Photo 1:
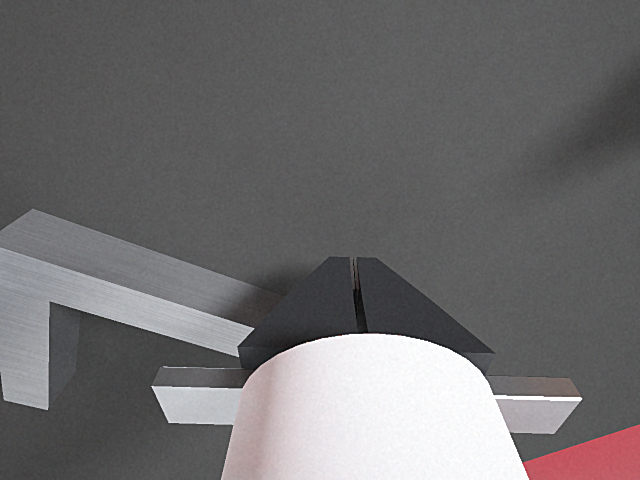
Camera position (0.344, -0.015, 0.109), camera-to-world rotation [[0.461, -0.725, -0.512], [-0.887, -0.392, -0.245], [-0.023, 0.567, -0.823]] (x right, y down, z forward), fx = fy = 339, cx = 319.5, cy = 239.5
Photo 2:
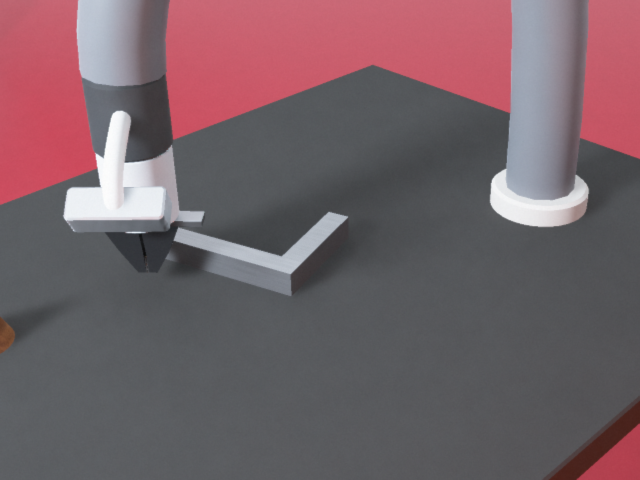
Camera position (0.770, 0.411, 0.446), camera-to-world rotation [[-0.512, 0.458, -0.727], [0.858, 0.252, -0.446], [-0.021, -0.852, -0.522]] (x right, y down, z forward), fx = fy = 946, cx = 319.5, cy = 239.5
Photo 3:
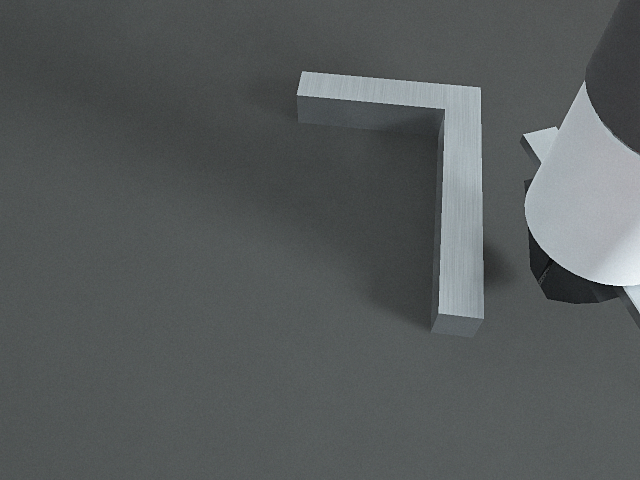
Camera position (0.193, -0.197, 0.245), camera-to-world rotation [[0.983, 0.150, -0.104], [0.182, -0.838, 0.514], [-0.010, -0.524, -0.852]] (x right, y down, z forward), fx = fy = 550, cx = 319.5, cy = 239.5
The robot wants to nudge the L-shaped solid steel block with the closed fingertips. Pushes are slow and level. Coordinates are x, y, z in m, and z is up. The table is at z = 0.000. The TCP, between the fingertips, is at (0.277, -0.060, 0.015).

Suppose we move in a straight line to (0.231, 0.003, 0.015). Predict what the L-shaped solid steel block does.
It slides along with almost no turn.

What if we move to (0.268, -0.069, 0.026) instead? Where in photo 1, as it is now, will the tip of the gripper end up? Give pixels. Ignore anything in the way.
(360, 321)

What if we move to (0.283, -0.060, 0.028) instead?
(363, 289)
